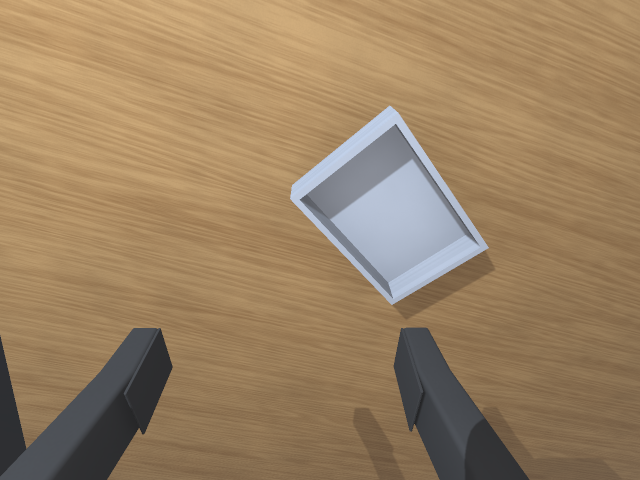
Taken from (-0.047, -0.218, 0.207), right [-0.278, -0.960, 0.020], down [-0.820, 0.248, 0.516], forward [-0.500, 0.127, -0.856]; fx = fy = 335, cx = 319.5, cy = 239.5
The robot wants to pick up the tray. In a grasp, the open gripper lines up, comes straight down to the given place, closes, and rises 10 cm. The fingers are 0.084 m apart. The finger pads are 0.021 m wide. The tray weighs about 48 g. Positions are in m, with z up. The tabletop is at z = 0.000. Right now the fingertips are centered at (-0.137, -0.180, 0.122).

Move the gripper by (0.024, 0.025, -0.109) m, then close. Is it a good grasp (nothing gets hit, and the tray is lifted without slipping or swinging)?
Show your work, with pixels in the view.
Open fingertips: (176, 191) and (313, 192)
Their height above the table: 0.013 m
Way in: a finger hits the tray at (314, 182).
Answer: No.
